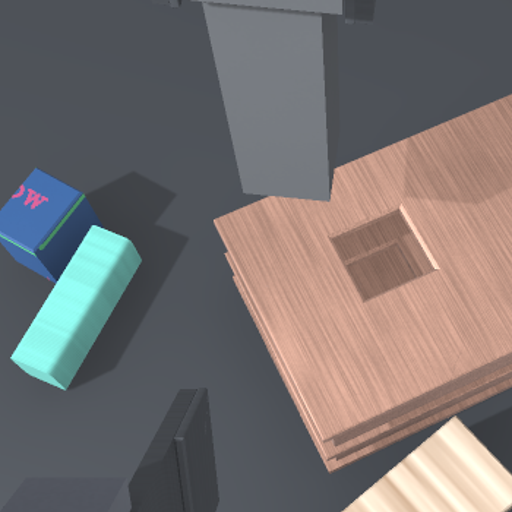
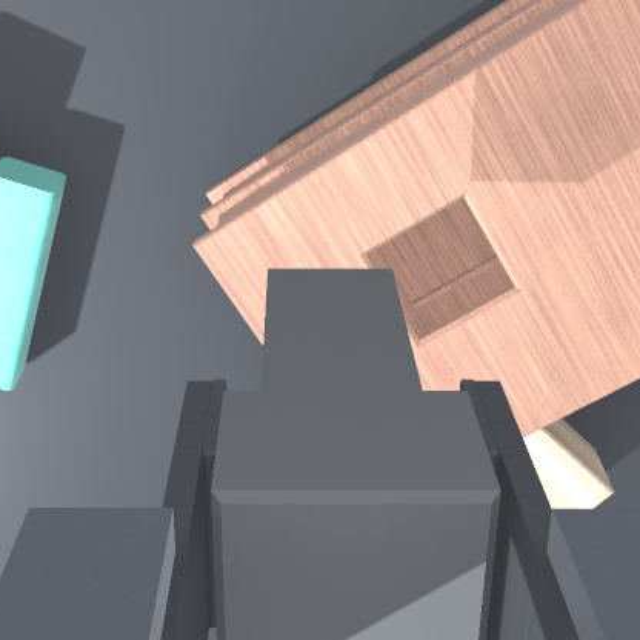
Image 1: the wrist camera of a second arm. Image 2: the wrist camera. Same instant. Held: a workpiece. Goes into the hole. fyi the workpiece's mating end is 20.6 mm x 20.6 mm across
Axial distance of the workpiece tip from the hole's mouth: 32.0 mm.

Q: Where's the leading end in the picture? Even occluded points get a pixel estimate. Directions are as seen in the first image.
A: [292, 164]
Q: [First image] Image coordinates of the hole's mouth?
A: [382, 251]
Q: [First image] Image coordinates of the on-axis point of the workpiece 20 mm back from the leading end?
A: [286, 104]
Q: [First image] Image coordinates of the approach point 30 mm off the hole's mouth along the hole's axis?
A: [385, 188]
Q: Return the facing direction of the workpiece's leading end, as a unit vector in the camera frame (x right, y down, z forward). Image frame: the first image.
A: [-0.02, 0.32, 0.95]
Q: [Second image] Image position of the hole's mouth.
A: [441, 272]
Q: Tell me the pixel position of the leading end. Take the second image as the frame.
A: [328, 324]
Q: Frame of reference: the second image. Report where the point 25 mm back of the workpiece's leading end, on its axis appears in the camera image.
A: [333, 384]
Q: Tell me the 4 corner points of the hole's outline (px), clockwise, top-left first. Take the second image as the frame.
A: [366, 256], [464, 198], [516, 289], [420, 342]
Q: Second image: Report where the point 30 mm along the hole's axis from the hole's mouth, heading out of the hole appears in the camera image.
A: [460, 335]
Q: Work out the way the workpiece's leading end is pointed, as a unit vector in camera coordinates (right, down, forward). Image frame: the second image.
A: [0.01, -0.46, 0.89]
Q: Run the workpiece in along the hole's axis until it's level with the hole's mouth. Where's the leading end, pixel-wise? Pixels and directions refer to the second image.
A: [325, 258]
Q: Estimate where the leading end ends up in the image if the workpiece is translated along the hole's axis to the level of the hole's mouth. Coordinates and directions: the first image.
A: [303, 235]
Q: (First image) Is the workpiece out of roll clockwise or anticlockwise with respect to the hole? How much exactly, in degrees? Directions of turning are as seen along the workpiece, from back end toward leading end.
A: 32° clockwise
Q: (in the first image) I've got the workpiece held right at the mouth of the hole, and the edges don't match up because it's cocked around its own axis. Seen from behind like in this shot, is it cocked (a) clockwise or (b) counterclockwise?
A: a
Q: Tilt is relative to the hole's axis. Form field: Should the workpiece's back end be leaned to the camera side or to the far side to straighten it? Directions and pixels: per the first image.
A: The back end should be leaned 2° to the camera side.
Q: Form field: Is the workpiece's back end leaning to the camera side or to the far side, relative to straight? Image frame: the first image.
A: The back end leans 2° to the far side.
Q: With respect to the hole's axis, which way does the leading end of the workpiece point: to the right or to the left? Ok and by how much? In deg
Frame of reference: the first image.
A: 1° left
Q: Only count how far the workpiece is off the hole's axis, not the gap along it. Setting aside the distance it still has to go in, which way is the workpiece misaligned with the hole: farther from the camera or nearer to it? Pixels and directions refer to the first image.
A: Farther
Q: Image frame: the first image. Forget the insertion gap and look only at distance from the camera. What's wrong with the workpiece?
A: Too far from the camera.
